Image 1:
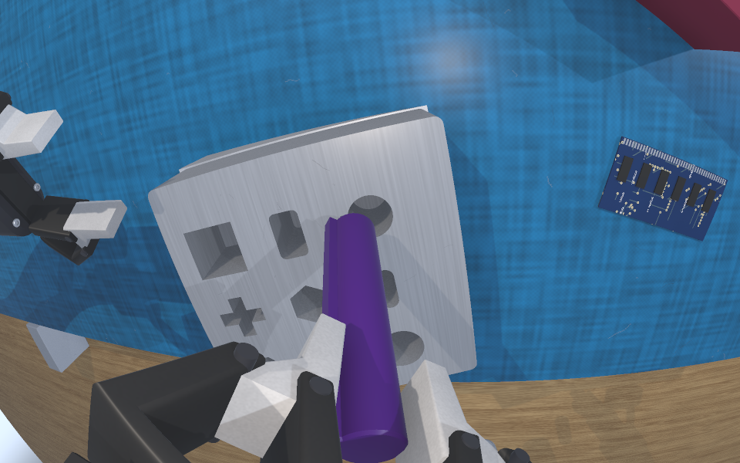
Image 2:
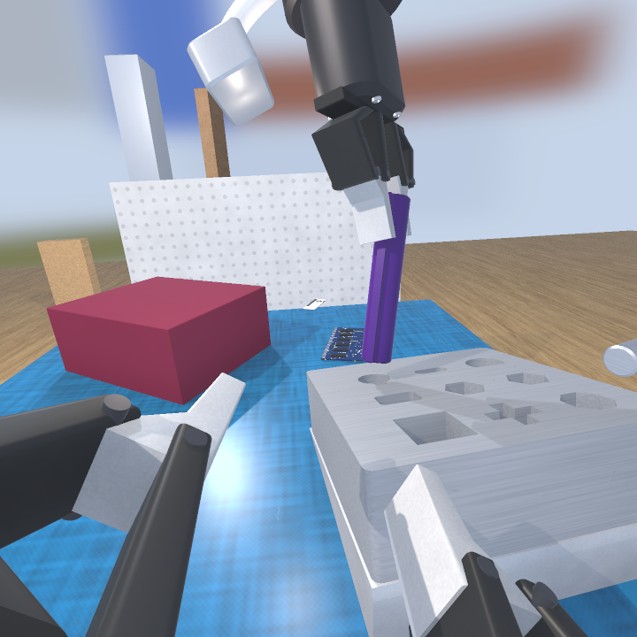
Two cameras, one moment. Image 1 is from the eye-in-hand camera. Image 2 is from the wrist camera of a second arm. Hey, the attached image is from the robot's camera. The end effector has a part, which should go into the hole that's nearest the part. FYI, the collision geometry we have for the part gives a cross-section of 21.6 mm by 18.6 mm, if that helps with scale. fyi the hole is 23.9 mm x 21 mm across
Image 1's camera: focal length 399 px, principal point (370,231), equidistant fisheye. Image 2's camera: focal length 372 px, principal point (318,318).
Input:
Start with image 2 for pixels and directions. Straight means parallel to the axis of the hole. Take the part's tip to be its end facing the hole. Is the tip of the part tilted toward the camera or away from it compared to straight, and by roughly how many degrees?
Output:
Toward the camera, 4°
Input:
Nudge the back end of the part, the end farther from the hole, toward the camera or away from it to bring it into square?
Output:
Toward the camera
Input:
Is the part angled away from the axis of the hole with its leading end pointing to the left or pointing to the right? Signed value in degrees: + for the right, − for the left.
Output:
-10
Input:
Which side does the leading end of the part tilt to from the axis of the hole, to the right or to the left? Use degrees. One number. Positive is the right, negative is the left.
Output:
-10
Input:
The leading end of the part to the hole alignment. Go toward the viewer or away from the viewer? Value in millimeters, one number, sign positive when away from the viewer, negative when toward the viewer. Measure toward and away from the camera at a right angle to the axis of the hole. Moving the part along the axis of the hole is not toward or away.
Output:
8
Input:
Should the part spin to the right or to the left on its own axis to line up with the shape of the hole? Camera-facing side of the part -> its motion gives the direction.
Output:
Right
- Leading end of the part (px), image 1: (353,230)
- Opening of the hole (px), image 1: (370,217)
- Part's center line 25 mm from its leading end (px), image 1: (355,266)
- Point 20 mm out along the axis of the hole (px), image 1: (371,233)
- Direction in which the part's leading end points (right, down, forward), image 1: [-0.07, -0.54, 0.84]
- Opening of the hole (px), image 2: (374,378)
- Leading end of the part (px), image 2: (375,360)
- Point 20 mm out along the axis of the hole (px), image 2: (372,348)
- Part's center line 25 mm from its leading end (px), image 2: (380,320)
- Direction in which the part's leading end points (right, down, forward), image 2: [-0.10, 0.99, 0.09]
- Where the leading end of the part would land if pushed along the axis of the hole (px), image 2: (377,382)
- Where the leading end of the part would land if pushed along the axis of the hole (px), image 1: (353,219)
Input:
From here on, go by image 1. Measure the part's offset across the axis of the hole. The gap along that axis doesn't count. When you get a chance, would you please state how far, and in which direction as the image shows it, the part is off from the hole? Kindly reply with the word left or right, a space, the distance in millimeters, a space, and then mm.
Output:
left 8 mm
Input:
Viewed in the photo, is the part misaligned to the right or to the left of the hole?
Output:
Left
